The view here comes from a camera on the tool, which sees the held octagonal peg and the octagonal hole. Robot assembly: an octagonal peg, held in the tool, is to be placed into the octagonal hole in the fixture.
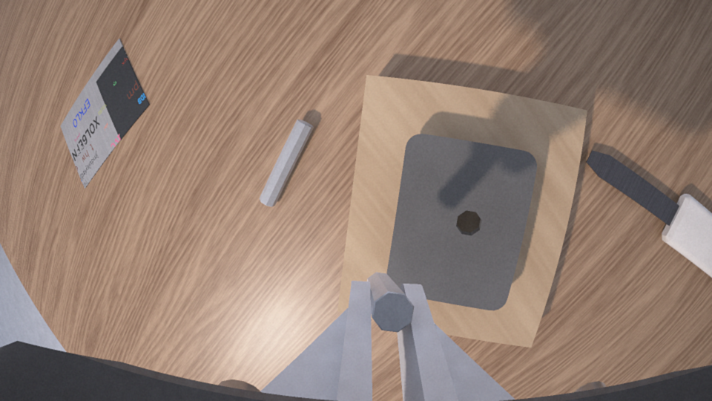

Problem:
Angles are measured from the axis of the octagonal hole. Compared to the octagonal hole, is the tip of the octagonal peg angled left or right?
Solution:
Left.

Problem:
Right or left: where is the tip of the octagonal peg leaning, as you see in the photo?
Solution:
left

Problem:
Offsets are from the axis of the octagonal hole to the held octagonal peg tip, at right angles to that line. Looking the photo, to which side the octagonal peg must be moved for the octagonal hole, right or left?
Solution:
Right

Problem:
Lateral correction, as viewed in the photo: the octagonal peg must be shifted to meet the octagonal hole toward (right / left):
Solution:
Right

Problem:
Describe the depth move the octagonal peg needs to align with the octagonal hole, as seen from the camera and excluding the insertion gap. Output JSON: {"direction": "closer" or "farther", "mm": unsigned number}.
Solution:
{"direction": "closer", "mm": 16.8}

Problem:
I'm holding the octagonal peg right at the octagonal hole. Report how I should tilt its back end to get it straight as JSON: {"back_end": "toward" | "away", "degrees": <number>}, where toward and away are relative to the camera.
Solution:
{"back_end": "away", "degrees": 18.1}

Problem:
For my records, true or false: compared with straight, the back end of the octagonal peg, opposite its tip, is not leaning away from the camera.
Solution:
True

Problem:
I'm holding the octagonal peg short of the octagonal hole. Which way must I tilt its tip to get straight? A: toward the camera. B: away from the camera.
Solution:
A
